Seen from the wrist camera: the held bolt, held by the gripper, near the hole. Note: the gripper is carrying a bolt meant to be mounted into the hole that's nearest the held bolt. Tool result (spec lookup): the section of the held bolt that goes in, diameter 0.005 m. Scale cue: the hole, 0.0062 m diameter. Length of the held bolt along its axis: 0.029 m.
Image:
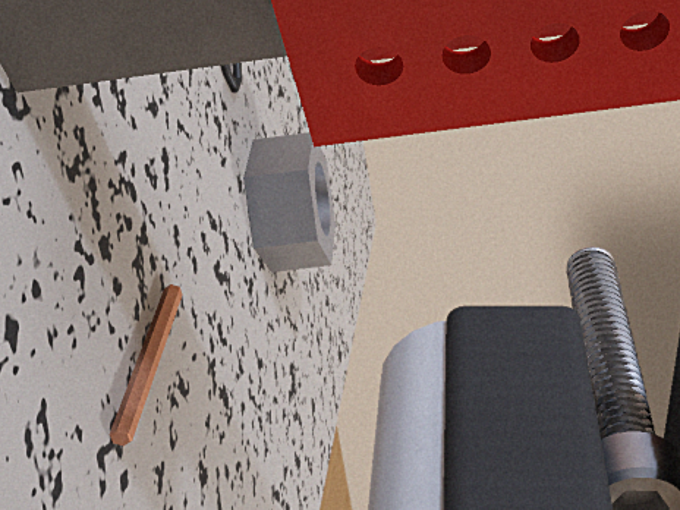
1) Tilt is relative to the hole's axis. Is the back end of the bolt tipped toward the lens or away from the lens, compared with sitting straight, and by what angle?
Toward the lens, 13°
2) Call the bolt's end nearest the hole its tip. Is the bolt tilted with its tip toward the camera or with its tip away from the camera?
It's tilted 13° with its tip away from the camera.
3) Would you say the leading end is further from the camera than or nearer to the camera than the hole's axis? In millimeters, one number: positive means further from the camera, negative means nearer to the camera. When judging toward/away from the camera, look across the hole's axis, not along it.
1
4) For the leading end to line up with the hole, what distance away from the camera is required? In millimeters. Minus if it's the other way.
-1
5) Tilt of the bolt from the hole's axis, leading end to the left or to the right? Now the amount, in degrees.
Right, 1°
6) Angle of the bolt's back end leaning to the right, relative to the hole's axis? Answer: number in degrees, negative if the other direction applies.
-1
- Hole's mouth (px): [555, 43]
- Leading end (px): [590, 265]
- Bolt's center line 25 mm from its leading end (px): [630, 467]
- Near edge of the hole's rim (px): [550, 24]
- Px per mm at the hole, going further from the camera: 6.2
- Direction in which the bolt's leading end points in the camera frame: [0.05, -0.52, 0.85]
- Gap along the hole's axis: 35 mm
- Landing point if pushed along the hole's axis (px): [541, 52]
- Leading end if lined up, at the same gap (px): [608, 255]
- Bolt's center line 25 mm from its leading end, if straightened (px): [645, 507]
